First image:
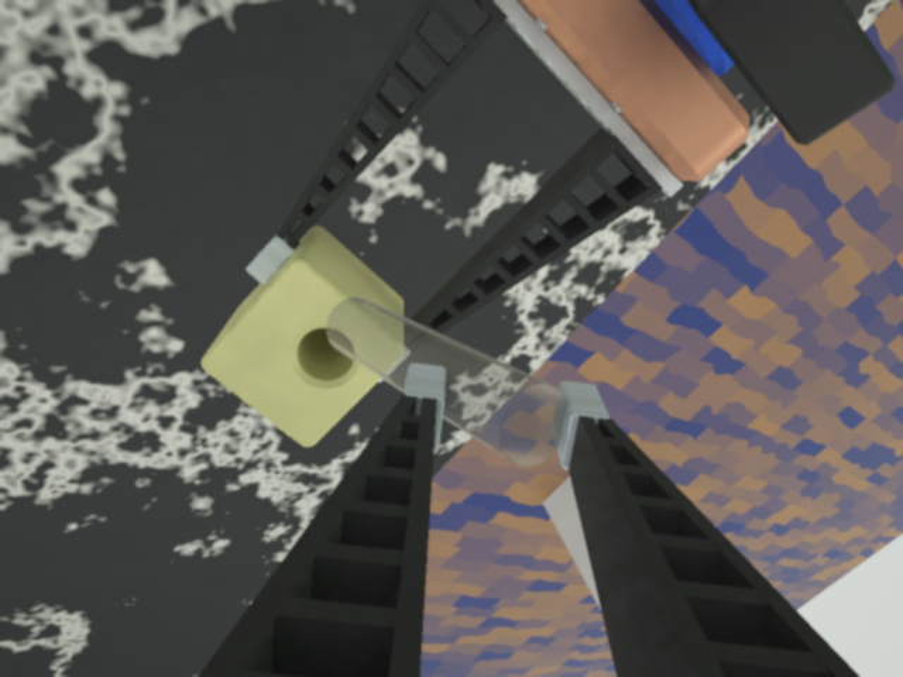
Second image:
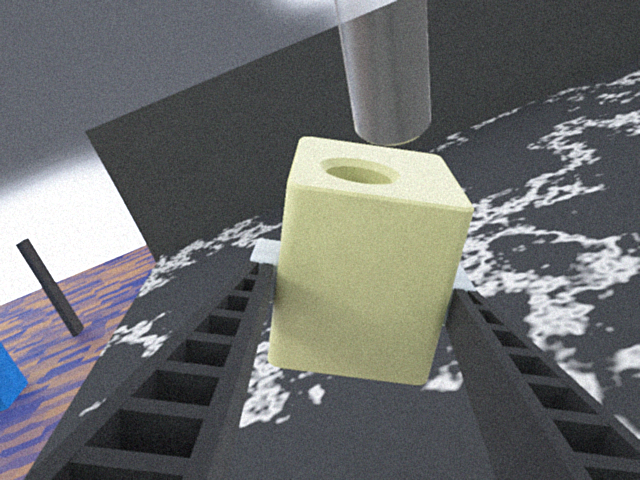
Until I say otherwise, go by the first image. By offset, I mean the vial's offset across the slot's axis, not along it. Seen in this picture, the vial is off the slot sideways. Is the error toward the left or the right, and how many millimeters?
Toward the right, 5.8 mm
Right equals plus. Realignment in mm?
-5.8 mm
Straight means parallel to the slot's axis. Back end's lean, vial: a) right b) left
a
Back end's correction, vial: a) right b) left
b
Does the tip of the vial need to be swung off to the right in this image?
Yes.
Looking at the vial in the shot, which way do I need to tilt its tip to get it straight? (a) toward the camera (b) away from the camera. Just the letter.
a
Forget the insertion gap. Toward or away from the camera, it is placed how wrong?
Too much toward the camera
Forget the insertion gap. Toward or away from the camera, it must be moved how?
Away from the camera
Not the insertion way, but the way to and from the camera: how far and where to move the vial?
19.1 mm farther from the camera
